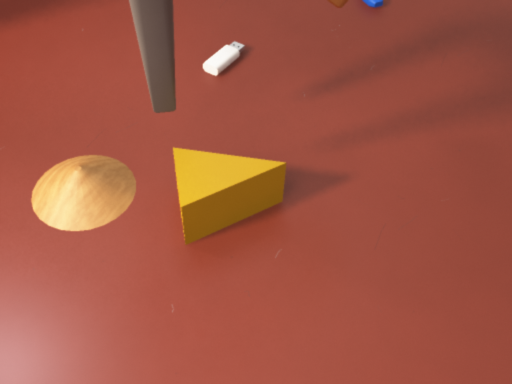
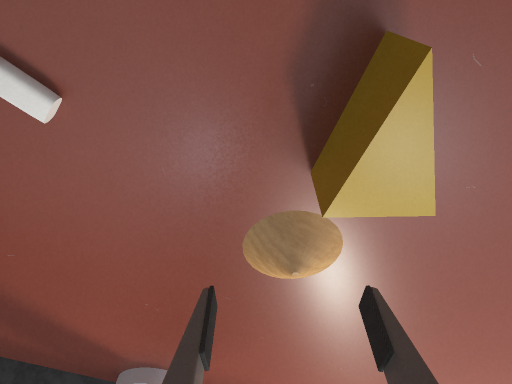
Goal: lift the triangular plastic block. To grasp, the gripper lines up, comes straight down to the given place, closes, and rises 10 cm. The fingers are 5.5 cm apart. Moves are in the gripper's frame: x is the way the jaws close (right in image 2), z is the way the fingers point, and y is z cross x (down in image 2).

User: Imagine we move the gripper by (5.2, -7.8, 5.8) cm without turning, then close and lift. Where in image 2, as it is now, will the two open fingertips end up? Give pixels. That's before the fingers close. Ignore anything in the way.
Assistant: (351, 37) and (500, 34)

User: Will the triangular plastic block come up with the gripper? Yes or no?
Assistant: Yes

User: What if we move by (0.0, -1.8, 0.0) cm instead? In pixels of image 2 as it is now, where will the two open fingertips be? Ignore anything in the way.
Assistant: (210, 265) and (372, 264)

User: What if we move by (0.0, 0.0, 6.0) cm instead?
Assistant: (229, 198) and (329, 197)

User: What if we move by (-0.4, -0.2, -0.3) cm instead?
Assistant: (204, 301) and (355, 301)

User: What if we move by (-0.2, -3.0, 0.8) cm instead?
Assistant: (204, 224) and (368, 223)
